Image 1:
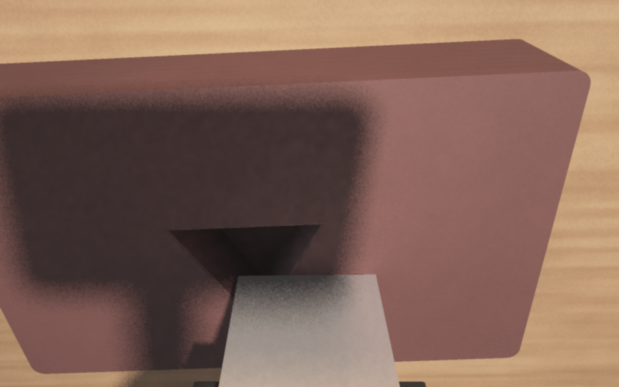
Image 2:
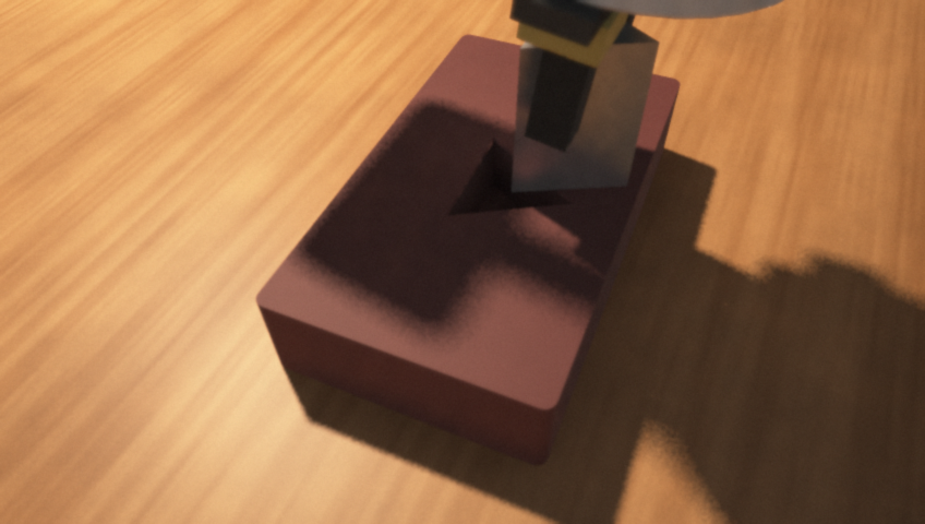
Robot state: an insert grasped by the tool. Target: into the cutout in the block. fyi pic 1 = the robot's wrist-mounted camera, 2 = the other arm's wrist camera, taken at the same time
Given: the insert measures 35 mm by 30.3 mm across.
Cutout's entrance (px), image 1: (249, 263)
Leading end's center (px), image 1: (307, 304)
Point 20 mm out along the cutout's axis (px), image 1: (239, 323)
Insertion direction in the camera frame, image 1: [0.00, -0.50, 0.86]
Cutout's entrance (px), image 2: (504, 184)
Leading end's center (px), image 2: (563, 167)
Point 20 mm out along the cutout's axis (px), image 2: (506, 131)
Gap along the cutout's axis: 0.3 mm
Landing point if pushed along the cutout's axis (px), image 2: (563, 167)
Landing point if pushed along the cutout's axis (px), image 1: (307, 303)
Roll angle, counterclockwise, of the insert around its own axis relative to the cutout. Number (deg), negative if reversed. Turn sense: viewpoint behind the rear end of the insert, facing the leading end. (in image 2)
-3
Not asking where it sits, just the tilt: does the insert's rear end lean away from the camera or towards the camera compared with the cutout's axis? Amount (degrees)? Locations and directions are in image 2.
Away, 1 degree
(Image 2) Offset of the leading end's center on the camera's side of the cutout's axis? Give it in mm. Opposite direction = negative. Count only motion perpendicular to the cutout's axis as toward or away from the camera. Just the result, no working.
-9.2
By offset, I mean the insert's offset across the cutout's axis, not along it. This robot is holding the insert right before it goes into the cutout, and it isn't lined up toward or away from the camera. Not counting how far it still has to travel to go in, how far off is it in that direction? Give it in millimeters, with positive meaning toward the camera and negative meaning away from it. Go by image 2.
-9.2 mm
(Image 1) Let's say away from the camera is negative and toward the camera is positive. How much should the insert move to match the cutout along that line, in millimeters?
+12.3 mm
